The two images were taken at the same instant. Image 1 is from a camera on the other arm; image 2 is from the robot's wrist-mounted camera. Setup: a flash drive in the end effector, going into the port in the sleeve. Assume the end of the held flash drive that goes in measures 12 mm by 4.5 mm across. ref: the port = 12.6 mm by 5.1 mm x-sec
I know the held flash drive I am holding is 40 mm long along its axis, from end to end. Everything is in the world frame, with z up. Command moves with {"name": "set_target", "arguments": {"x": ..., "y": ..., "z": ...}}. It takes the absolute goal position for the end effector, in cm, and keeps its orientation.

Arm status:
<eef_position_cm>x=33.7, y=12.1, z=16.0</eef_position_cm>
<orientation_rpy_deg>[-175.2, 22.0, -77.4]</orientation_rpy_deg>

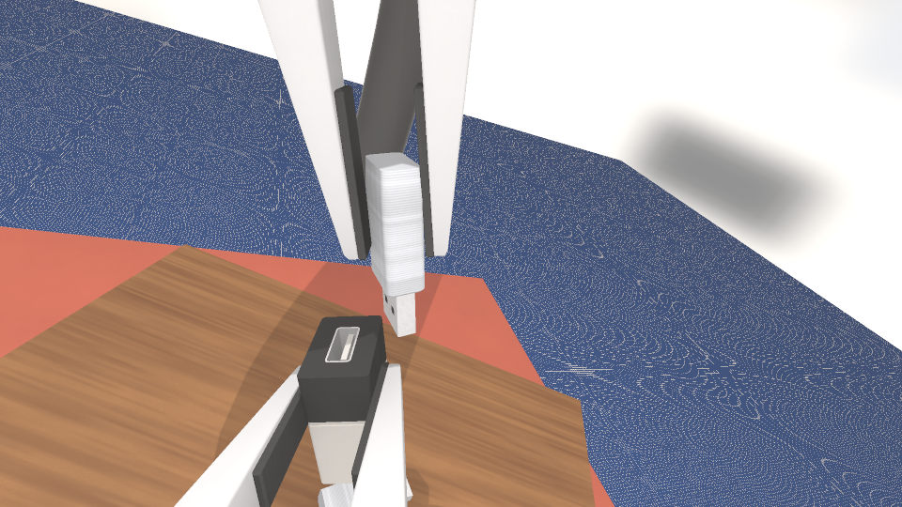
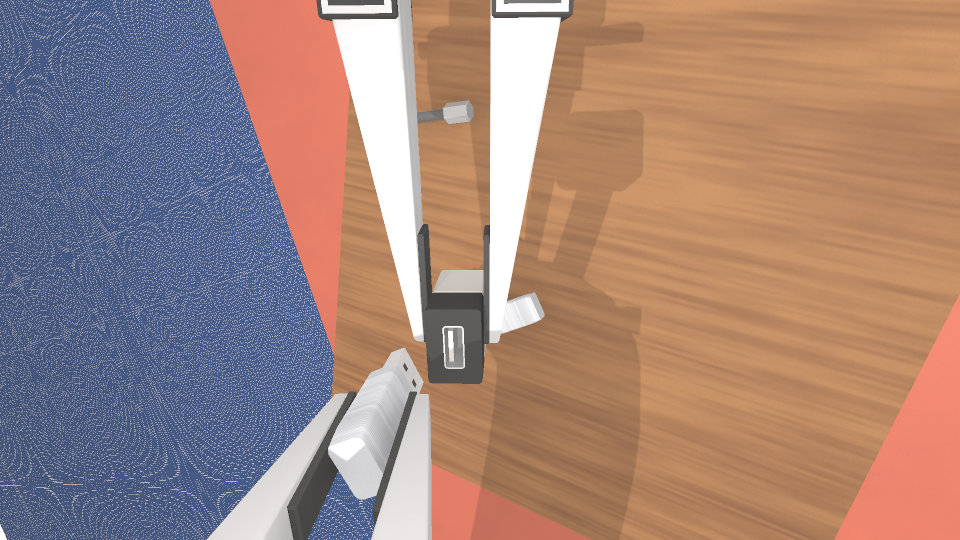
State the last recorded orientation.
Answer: [-175.2, 22.0, -77.4]
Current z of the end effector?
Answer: 16.0
